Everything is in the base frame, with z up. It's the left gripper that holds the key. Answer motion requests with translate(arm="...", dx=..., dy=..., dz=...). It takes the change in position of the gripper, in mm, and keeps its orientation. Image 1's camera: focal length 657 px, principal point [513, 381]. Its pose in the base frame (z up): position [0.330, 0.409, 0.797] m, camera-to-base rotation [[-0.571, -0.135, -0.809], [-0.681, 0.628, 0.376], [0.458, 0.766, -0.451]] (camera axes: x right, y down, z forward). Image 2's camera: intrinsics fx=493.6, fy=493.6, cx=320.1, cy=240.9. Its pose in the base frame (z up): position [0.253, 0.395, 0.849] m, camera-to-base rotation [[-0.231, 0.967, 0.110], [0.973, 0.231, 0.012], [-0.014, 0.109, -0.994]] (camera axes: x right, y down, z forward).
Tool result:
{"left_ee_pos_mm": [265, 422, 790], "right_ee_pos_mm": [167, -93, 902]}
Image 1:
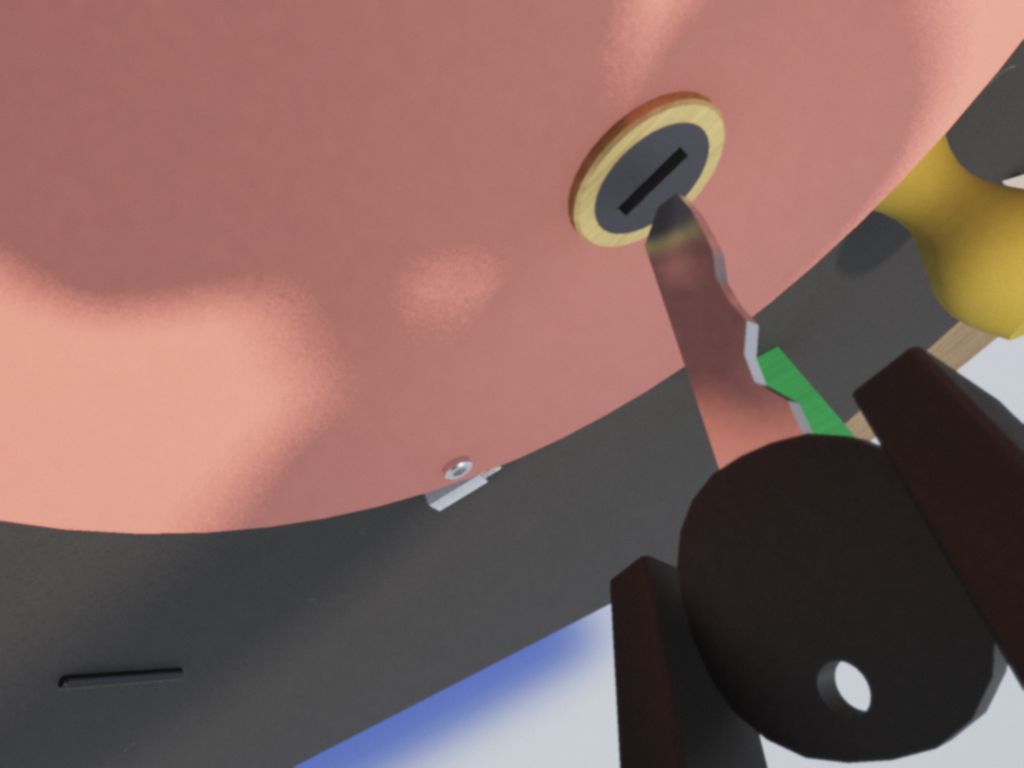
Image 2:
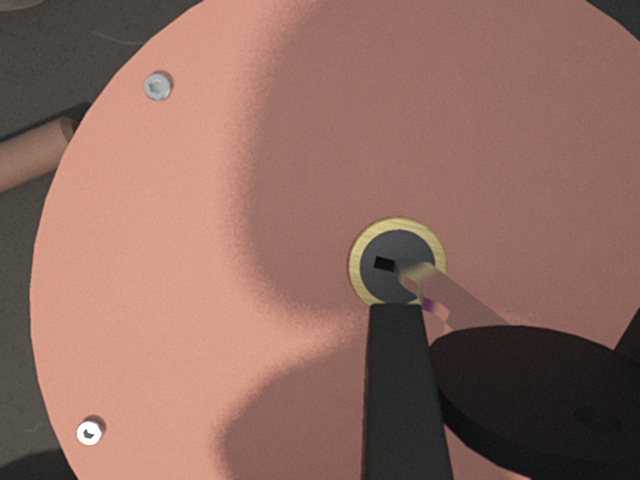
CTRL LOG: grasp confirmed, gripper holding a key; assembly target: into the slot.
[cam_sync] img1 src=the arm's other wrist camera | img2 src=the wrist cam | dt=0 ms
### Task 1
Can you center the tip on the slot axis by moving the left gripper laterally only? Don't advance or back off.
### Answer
translate(arm="left", dx=1, dy=0, dz=0)
